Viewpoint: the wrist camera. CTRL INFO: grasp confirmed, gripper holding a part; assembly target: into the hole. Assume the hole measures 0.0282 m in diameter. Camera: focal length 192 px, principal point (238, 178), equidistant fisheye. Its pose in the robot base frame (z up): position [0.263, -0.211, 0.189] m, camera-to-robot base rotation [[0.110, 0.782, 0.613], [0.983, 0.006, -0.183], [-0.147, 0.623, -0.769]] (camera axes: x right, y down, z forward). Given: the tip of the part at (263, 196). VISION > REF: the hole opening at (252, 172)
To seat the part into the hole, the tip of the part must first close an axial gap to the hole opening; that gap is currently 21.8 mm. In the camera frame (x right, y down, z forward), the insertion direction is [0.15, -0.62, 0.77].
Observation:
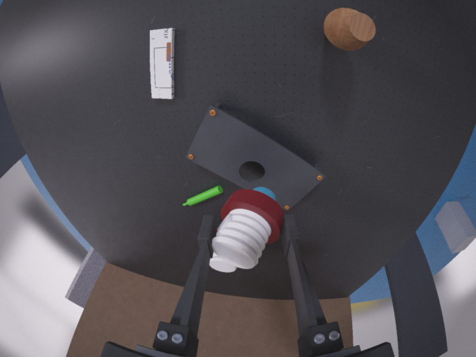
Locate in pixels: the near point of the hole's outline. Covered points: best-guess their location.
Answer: (252, 161)

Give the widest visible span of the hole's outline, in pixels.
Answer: 26 px

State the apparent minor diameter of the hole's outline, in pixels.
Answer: 21 px

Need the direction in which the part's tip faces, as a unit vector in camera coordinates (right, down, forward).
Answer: [0.42, -0.60, 0.68]

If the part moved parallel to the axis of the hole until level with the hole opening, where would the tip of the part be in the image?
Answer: (264, 183)

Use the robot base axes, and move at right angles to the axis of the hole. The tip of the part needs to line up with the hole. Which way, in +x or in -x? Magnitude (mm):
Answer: -x, 15.3 mm

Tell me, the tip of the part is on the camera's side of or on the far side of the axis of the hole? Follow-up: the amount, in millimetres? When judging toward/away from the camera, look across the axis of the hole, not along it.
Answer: far side, 13.5 mm

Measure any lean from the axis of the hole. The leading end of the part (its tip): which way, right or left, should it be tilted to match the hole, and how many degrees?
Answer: Left, 17°

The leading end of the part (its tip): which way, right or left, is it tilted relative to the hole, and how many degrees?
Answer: Right, 17°

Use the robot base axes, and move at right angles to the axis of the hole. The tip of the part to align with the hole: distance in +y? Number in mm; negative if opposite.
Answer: -13.4

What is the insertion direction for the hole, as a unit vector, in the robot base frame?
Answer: [0.00, 0.00, -1.00]

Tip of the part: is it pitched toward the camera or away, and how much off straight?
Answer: Toward, 2°

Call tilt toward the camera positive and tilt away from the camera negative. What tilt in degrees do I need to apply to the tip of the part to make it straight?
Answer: -2°

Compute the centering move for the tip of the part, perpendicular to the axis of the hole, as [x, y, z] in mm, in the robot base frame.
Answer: [-15.3, -13.4, 0.0]

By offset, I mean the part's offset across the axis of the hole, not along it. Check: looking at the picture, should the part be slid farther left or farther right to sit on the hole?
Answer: Farther left
